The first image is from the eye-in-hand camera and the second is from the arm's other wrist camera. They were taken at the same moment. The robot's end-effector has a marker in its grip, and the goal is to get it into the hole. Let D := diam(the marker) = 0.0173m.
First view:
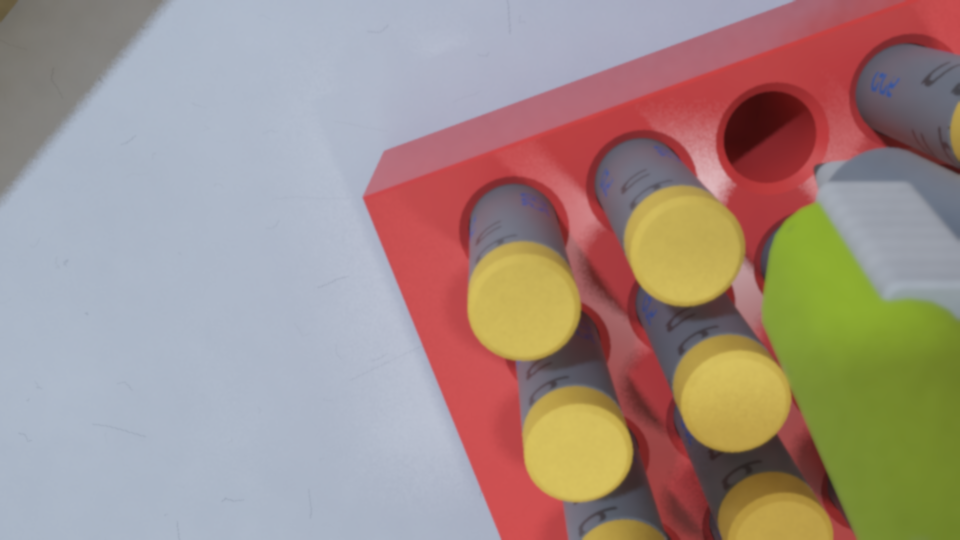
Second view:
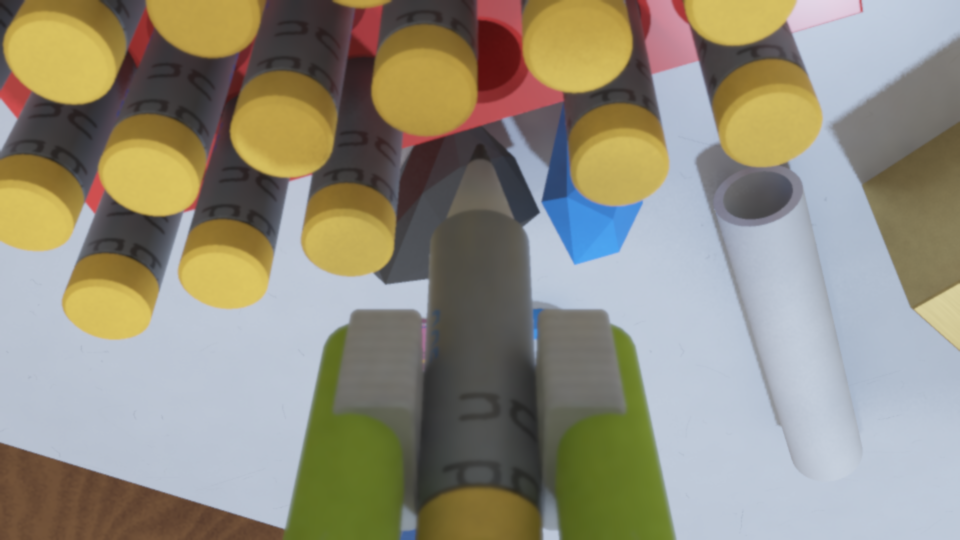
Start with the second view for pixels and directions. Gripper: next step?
It's lined up and straight, so slide it straight in.
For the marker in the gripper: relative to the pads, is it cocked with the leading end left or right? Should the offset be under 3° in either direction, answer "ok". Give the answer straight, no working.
ok
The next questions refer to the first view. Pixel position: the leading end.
x=818, y=168
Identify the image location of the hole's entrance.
x=772, y=139
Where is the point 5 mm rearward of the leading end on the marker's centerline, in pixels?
x=828, y=175
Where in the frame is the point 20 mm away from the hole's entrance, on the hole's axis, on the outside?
x=802, y=158
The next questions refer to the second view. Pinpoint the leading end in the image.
x=480, y=147
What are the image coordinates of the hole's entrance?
x=479, y=61
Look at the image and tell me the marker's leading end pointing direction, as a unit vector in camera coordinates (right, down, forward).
[0.00, -0.70, 0.72]
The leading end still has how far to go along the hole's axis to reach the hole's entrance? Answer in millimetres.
29.5 mm
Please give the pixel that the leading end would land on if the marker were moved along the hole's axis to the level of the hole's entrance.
x=480, y=62
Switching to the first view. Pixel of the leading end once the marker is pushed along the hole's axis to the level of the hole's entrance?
x=771, y=138
